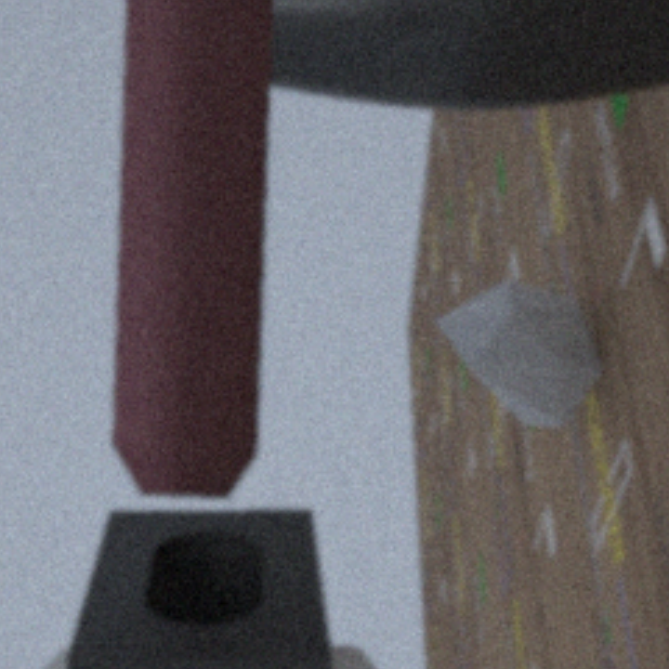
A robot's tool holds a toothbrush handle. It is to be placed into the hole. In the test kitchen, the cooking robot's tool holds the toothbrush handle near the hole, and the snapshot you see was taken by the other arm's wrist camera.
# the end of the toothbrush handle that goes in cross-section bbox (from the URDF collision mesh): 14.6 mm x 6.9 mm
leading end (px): (185, 497)
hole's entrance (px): (206, 574)
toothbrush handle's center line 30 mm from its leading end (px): (197, 142)
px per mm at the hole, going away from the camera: 5.5
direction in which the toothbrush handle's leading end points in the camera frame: [-0.03, 1.00, 0.02]
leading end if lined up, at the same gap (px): (204, 520)
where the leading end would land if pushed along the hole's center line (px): (187, 548)
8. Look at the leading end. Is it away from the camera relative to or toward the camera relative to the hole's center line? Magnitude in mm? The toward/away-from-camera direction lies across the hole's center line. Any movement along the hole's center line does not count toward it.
away, 5.1 mm
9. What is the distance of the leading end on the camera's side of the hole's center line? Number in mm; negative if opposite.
-5.1
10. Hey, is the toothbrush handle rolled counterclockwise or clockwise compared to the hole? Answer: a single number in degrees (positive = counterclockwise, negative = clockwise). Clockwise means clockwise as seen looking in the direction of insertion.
-42
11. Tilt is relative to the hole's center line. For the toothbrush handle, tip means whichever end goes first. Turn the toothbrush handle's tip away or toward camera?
away
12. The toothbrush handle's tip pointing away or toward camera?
toward
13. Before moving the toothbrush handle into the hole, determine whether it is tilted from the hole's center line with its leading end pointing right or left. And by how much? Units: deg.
left, 4 degrees
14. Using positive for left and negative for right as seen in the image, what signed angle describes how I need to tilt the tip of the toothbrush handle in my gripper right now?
-4°
